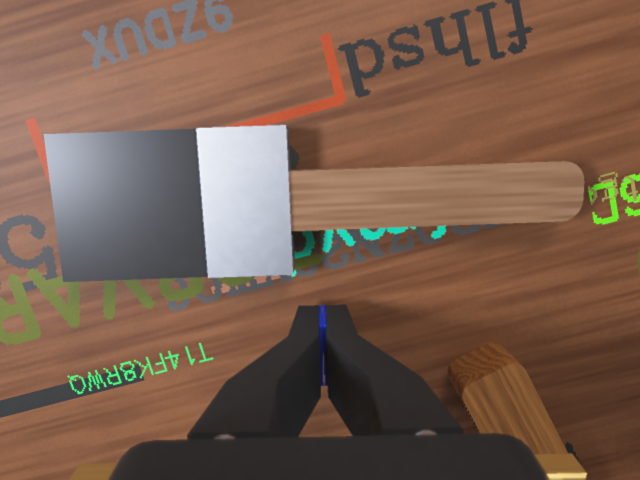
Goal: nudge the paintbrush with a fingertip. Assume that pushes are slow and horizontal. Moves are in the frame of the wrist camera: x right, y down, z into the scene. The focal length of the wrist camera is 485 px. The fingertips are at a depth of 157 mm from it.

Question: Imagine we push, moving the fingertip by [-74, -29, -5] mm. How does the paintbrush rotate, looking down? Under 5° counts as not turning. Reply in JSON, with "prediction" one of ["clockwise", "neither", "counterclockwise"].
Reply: {"prediction": "clockwise"}
